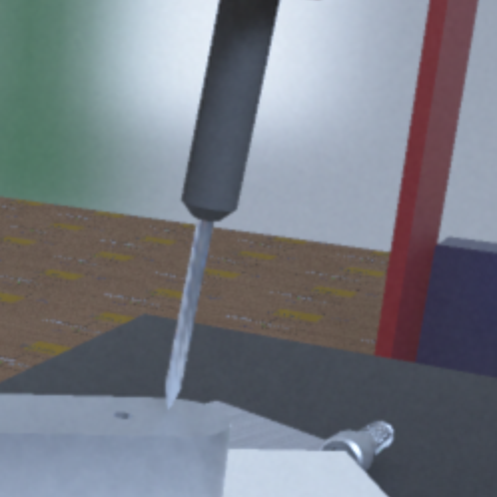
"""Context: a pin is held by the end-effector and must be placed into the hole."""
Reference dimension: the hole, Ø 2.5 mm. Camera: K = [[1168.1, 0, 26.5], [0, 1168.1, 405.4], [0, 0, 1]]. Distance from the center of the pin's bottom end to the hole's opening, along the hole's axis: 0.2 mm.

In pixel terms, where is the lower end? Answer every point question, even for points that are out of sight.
(168, 408)

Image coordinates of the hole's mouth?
(122, 415)

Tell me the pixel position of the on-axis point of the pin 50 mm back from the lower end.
(248, 5)

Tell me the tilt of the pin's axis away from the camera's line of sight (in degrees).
70.9°

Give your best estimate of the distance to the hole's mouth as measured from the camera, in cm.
14.9 cm

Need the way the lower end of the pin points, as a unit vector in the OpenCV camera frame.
[-0.14, 0.93, 0.34]

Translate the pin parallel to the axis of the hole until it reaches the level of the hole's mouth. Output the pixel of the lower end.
(168, 409)

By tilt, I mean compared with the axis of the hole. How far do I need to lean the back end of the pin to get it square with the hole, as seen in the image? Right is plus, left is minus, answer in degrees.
-5.3°

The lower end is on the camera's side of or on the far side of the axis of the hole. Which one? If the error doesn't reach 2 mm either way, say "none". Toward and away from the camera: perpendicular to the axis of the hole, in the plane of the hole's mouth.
far side

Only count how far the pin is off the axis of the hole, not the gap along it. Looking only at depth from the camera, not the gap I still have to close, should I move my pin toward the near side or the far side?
Toward the near side.

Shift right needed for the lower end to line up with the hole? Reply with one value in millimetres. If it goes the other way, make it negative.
-5.8

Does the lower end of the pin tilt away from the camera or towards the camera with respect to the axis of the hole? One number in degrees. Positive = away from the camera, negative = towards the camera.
0.7
